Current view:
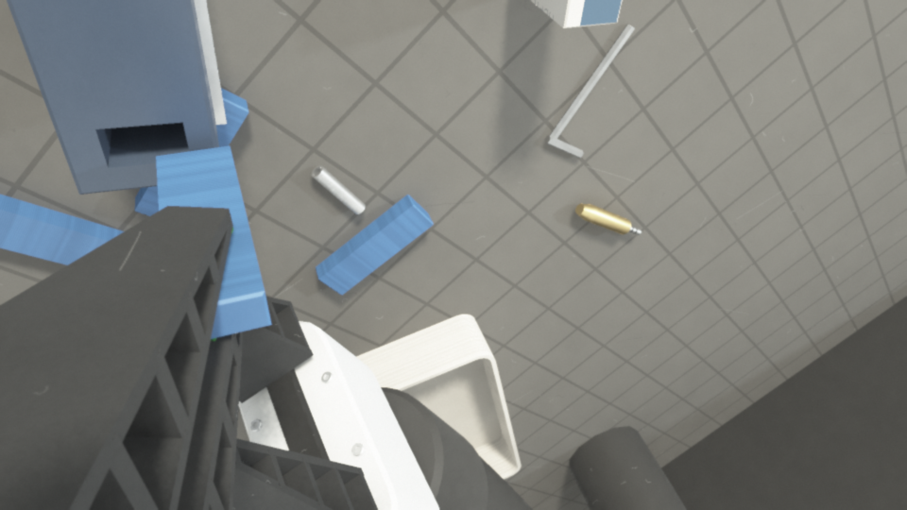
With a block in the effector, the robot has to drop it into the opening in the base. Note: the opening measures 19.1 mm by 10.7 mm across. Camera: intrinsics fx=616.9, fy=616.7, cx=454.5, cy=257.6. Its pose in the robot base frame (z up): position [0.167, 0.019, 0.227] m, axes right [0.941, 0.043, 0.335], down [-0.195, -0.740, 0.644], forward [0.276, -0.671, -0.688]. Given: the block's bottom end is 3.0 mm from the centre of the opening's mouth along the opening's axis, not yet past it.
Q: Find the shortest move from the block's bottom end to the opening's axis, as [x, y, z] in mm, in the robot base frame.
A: [-10.6, 5.9, 0.0]
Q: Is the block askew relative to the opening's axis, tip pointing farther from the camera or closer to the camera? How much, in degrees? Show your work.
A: If it were straight, the block would be seen about 32° from end-on
It's seen about 29° from end-on
Its tail end leans 32 - 29 = 3° closer to the camera, so its tip points farther from the camera
Final answer: 3° farther
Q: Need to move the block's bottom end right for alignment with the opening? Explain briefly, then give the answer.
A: Tip at [197, 165], opening at [145, 145]
Gap along the axis ≈ 3.0 mm
Pushed straight in, it lands at [196, 159]
Its miss has a component of 50.9 px right
Scale that way ≈ 4.4 px/mm
Offset = 50.9 / 4.4 = 11.6 mm
Final answer: No
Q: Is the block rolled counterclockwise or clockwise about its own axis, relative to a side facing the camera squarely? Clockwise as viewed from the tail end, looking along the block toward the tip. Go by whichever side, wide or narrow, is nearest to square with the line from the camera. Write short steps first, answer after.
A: Across its tip, its midline runs from [163, 170] to [230, 160]
Square to the camera, that would run from [162, 168] to [230, 162]
So it's rolled about 5° counterclockwise
Final answer: Counterclockwise
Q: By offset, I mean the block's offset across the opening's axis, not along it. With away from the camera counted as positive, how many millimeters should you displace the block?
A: -3.5 mm
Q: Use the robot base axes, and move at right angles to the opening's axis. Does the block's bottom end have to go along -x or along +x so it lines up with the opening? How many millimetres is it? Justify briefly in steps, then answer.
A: Move right ≈ -11.6 mm, along [0.98, -0.21, 0.00]
Move farther from the camera ≈ -3.5 mm, along [-0.21, -0.98, 0.00]
x: -11.6 × 0.98 + -3.5 × -0.21 = -10.6 mm
Final answer: 10.6 mm -x
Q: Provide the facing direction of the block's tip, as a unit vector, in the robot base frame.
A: [-0.04, -0.06, -1.00]
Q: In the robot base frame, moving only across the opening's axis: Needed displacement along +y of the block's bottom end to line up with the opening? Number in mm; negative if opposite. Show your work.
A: Move right ≈ -11.6 mm, along [0.98, -0.21, 0.00]
Move farther from the camera ≈ -3.5 mm, along [-0.21, -0.98, 0.00]
y: -11.6 × -0.21 + -3.5 × -0.98 = 5.9 mm
Final answer: 5.9
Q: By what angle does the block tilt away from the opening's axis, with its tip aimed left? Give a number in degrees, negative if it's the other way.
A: 1
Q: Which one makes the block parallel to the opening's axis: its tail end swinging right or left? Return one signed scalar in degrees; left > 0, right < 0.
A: 1
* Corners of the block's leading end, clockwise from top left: [159, 156], [227, 147], [233, 173], [167, 183]
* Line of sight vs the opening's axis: 31°
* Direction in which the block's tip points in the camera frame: [-0.37, -0.59, 0.71]
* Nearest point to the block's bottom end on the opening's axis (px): [145, 151]
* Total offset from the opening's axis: 12.1 mm
